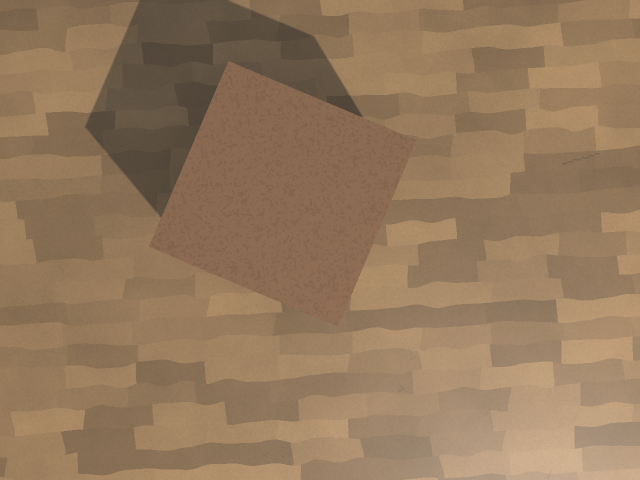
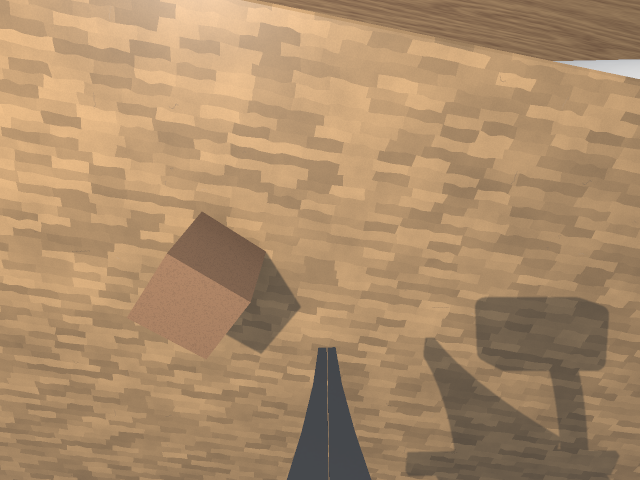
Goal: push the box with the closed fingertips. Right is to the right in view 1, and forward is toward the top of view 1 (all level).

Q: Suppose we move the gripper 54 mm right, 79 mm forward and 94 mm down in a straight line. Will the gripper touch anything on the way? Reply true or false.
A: false
